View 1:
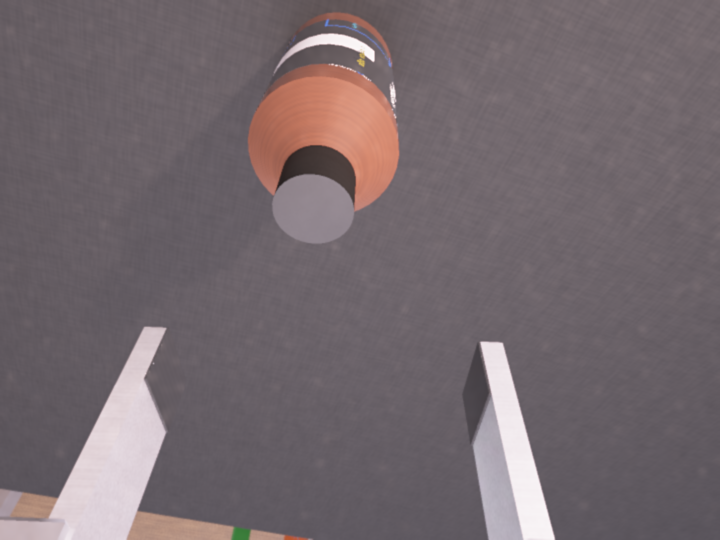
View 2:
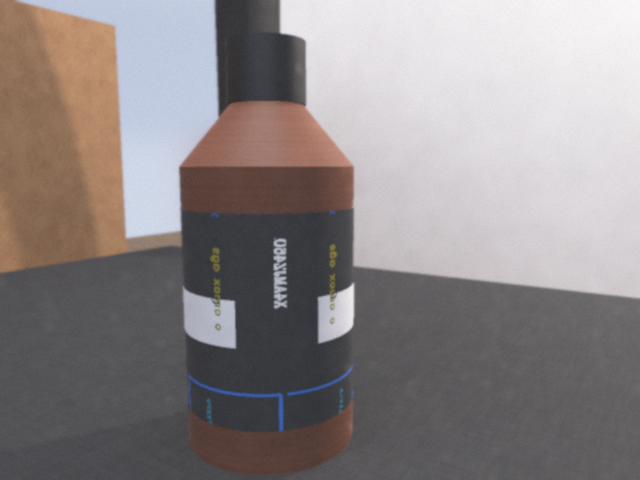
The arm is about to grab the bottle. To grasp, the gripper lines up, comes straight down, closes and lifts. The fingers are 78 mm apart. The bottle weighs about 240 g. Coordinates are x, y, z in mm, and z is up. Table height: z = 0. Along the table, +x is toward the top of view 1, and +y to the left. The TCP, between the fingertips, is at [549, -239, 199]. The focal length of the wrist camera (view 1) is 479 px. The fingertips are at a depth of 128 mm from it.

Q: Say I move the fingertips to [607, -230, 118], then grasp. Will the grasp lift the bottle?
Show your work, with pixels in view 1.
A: Open fingertips: [186, 42] and [429, 53]
Their height above the table: 118 mm
Way in: clear.
Between the pads: nothing. They close 18 mm to the side of it.
Answer: No.

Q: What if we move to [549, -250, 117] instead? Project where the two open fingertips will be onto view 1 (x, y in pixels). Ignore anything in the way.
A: [271, 195] and [467, 204]

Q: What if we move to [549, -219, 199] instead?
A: [104, 354] and [394, 367]

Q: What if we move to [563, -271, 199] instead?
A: [296, 323] and [609, 337]

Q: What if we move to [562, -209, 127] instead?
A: [152, 179] and [365, 189]

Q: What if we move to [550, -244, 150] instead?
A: [237, 243] and [464, 253]

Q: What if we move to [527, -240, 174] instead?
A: [220, 341] and [451, 351]

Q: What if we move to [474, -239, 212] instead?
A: [219, 527] and [443, 537]
